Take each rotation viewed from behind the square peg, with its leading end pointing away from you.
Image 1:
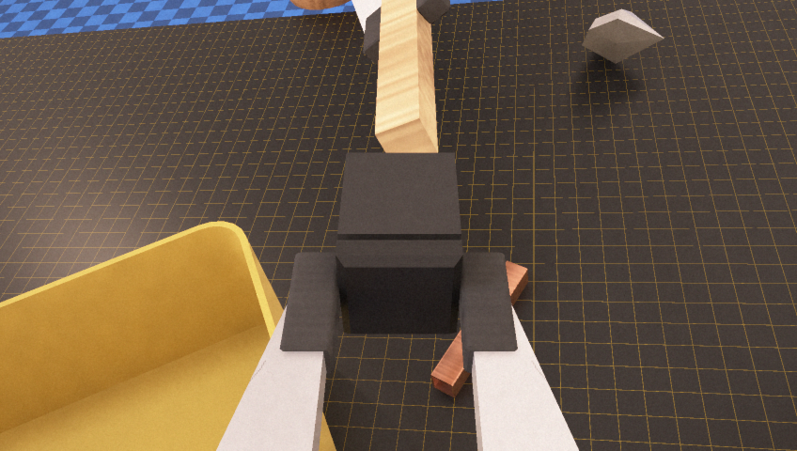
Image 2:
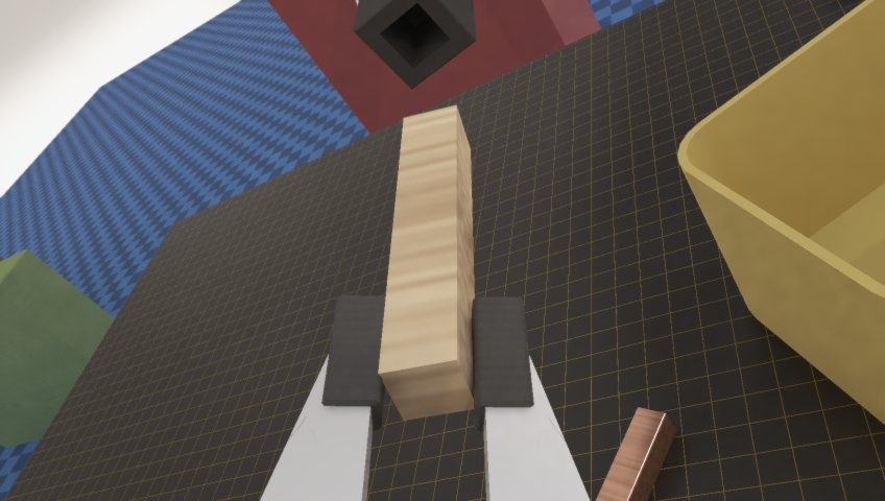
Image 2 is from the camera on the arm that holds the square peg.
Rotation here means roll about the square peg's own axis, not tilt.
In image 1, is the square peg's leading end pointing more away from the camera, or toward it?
toward

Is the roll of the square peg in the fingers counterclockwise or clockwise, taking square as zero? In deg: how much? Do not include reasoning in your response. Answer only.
17 degrees counterclockwise
